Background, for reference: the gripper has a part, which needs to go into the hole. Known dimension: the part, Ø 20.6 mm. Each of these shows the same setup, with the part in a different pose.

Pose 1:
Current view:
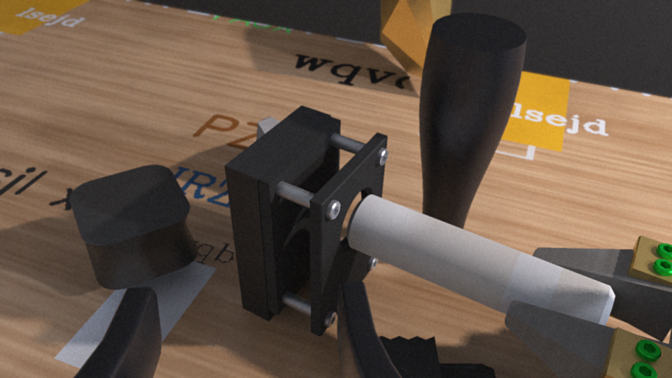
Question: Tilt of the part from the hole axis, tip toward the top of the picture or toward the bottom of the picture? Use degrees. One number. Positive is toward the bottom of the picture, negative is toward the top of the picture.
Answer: 0

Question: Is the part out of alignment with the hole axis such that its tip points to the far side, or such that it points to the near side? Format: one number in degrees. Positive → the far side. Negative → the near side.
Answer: 0
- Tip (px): [357, 219]
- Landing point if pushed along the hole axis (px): [357, 219]
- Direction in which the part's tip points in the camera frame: [-0.86, -0.34, 0.38]

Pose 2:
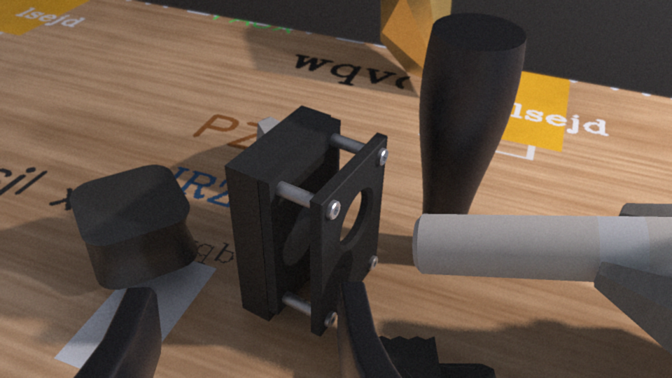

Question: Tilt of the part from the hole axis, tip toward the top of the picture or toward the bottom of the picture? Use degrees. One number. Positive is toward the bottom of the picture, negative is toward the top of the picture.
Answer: 20

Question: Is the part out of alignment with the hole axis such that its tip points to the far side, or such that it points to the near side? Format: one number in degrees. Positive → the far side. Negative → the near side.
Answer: -1
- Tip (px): [417, 243]
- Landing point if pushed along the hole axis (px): [357, 219]
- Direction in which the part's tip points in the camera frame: [-0.94, 0.00, 0.33]

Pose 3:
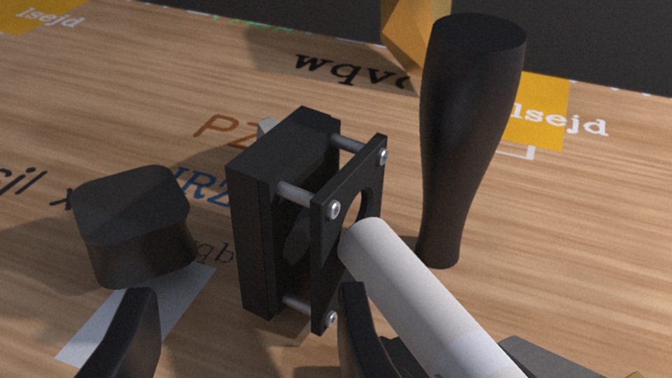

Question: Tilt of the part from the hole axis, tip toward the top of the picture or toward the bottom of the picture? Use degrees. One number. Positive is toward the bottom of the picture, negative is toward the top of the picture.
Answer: -21

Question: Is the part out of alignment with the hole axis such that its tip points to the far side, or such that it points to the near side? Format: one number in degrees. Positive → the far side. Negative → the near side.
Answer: 24
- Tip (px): [360, 237]
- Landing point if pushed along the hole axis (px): [349, 233]
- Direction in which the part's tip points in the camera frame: [-0.47, -0.54, 0.69]
